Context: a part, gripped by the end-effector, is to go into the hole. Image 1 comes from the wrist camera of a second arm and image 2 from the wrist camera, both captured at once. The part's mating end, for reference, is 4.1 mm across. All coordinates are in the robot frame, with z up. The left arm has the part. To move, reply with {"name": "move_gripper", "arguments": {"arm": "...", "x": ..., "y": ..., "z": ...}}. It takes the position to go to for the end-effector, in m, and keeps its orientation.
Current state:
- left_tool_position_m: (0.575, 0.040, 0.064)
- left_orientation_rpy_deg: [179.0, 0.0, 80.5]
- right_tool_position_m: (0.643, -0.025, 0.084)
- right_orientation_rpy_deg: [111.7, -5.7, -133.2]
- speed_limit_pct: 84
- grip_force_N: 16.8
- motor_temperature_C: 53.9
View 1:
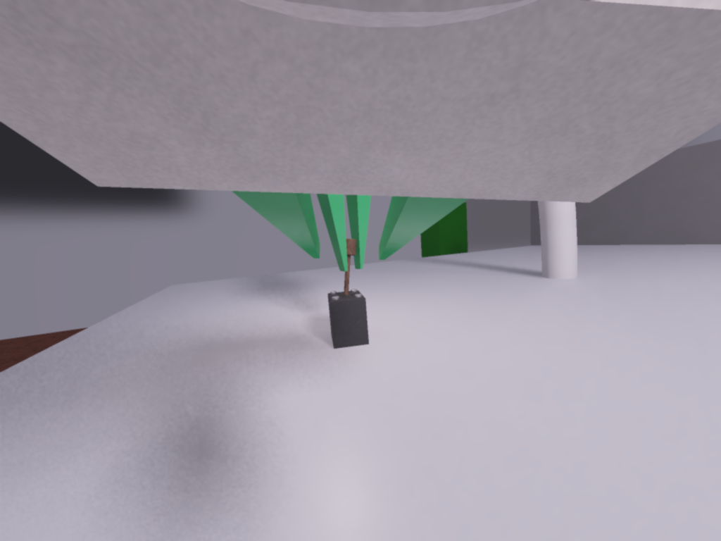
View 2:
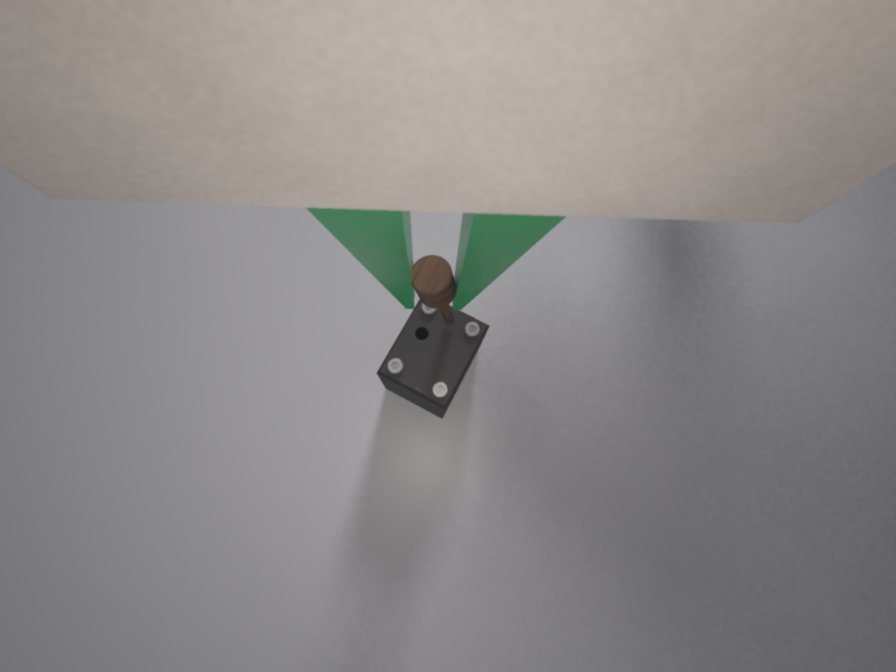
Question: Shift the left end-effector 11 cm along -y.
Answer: {"name": "move_gripper", "arguments": {"arm": "left", "x": 0.575, "y": -0.070, "z": 0.064}}

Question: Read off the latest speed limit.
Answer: 84%
